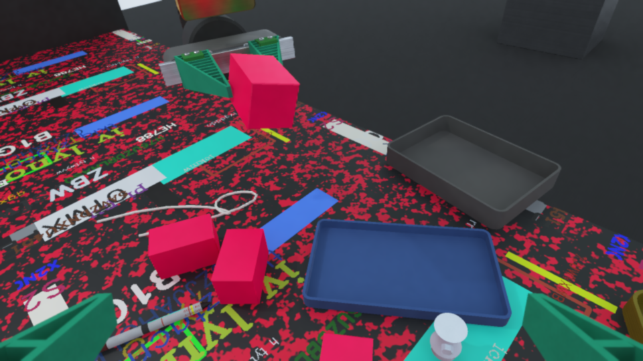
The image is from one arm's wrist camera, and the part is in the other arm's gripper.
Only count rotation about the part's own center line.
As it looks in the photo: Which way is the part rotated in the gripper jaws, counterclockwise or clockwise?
clockwise
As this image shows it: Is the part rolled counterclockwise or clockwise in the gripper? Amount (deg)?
15° clockwise
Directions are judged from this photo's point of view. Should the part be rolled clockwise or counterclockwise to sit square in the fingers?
counterclockwise
